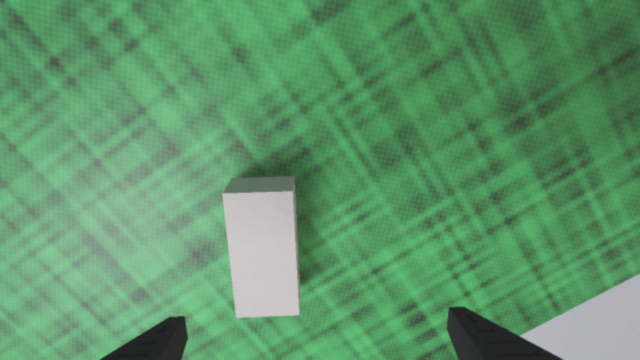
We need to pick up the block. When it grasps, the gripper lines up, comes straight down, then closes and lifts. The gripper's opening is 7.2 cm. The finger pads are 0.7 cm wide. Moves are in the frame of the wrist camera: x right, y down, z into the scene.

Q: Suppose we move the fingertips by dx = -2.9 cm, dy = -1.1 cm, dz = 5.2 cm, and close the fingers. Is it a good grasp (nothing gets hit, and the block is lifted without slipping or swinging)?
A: Yes
